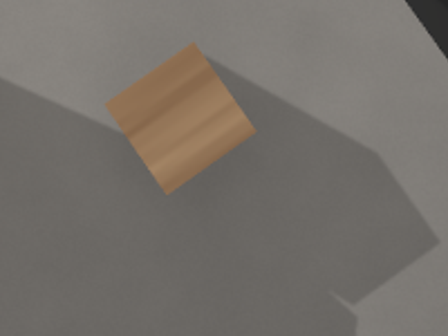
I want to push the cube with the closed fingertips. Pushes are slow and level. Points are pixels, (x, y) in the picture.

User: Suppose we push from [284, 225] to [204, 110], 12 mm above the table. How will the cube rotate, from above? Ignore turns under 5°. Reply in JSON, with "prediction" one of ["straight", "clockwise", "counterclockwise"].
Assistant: {"prediction": "counterclockwise"}
